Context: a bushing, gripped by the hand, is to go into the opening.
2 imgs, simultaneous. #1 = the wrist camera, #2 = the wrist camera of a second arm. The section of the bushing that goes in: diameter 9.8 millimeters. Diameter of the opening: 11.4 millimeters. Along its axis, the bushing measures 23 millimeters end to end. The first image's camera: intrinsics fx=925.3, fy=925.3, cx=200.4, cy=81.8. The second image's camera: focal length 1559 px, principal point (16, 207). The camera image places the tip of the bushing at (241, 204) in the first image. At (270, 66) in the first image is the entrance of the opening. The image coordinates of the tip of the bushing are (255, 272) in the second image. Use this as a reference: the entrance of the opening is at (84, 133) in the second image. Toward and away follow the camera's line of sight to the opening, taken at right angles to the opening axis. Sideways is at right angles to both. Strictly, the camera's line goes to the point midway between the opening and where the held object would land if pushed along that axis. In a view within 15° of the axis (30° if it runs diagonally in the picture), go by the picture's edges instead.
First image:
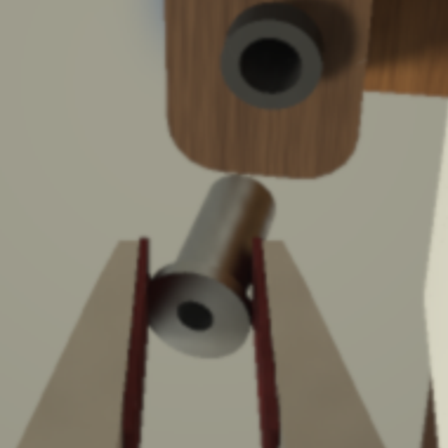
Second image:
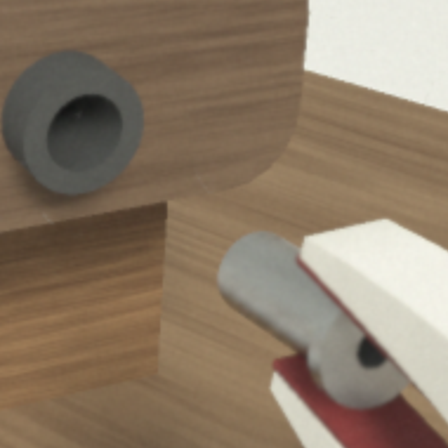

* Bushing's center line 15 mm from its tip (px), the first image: (212, 273)
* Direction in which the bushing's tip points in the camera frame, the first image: [0.28, -0.47, 0.84]
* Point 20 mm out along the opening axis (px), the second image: (154, 193)
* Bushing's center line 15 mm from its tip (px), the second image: (331, 320)
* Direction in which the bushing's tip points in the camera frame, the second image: [-0.40, -0.30, 0.87]
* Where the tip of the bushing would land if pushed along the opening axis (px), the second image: (91, 132)
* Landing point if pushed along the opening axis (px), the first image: (270, 61)
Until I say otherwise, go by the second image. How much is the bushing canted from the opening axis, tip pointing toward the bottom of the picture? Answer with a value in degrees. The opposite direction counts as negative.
5
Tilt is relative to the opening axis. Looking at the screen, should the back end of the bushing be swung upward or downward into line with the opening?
downward
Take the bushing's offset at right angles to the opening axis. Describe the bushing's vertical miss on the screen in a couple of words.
Too far up
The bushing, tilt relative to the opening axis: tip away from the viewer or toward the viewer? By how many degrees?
5° away
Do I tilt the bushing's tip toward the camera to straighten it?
Yes.
